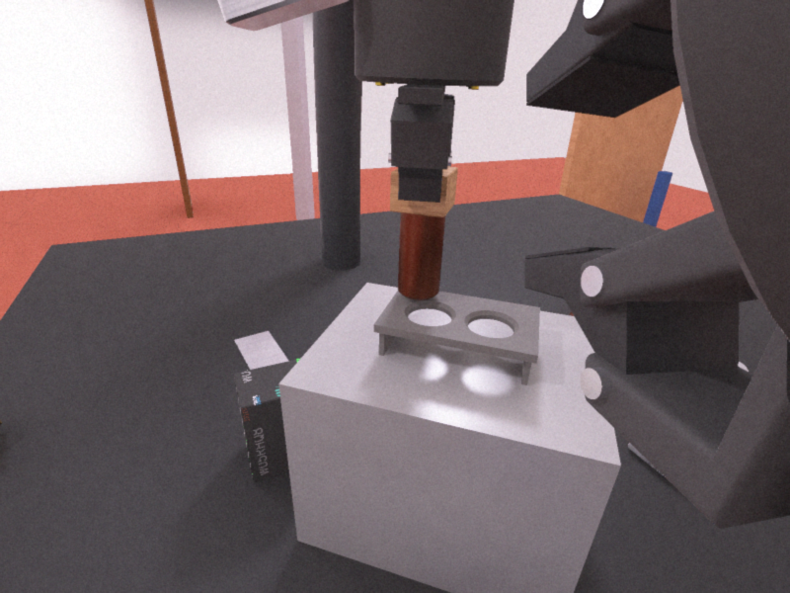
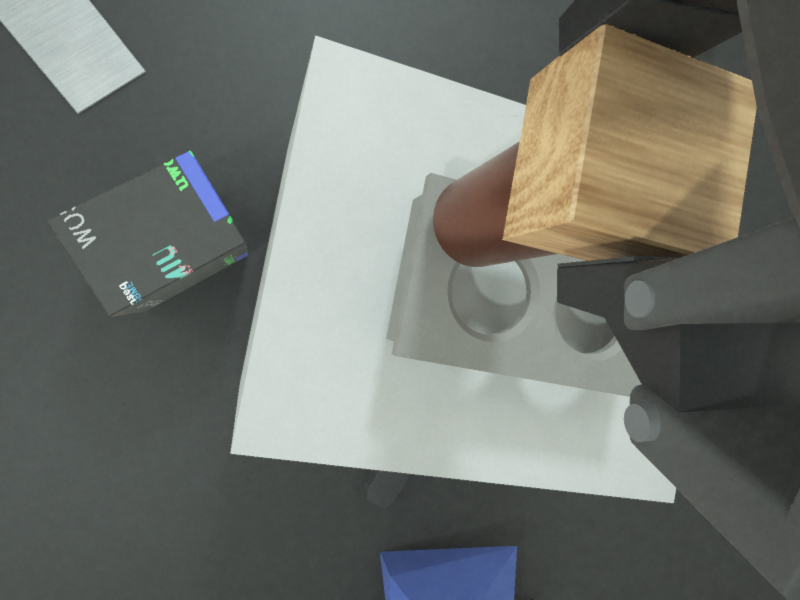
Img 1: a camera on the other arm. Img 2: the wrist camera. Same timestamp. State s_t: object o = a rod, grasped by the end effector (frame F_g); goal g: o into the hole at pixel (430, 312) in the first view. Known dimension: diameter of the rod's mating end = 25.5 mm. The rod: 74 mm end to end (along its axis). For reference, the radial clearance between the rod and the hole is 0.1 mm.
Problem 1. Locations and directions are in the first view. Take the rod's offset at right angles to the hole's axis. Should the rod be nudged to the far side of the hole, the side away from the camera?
No
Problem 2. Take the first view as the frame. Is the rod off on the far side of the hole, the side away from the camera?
Yes
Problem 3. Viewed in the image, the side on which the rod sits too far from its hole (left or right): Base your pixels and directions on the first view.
Left
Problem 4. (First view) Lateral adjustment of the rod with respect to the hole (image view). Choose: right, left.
Right
